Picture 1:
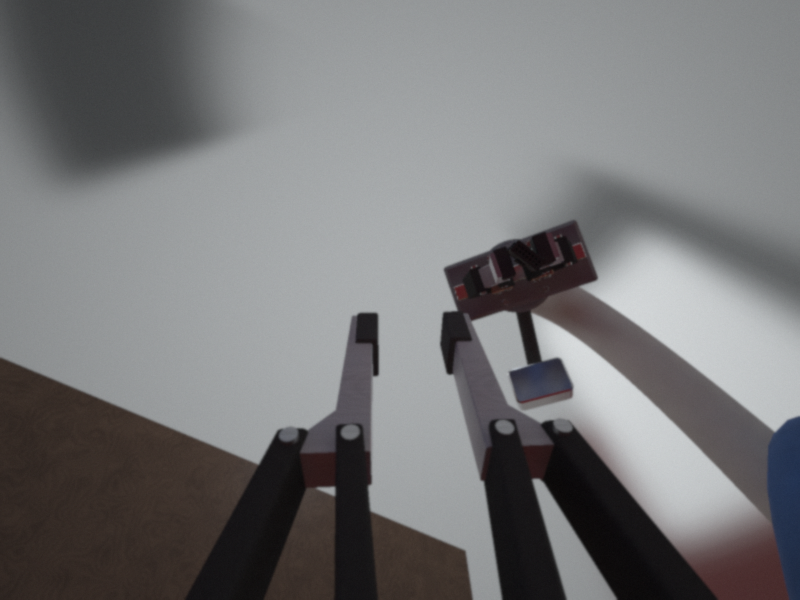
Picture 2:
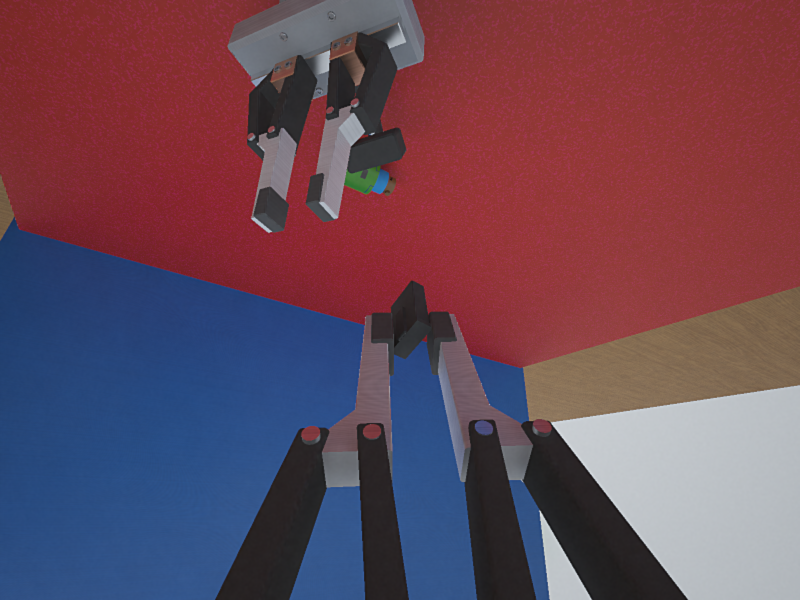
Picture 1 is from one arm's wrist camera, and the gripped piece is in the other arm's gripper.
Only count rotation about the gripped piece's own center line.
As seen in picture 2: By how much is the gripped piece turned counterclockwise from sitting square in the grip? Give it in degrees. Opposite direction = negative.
-31.4
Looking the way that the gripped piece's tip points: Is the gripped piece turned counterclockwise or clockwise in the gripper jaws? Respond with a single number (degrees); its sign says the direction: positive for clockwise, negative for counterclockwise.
31.4
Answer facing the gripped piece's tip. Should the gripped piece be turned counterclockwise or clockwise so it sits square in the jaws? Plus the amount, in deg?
Clockwise, 31.4 degrees
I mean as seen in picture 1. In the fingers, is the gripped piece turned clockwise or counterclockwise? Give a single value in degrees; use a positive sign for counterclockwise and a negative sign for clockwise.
31.4
